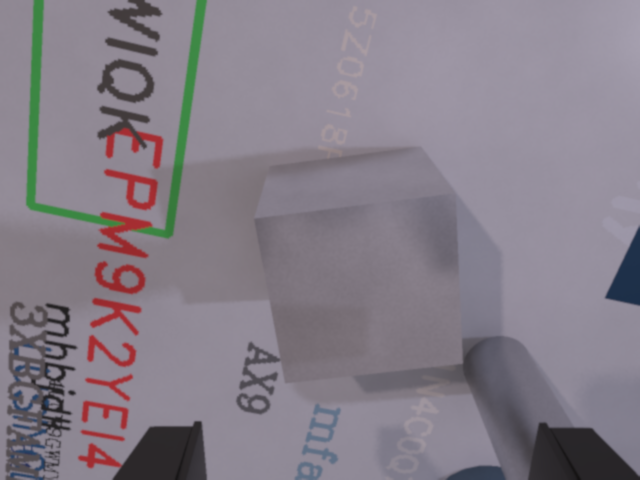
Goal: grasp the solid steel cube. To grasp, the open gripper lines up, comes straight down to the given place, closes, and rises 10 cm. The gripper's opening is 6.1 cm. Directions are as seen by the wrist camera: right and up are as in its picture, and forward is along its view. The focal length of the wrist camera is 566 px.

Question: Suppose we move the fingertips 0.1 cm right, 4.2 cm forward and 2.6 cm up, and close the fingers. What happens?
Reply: It's held firmly, and lifts cleanly.
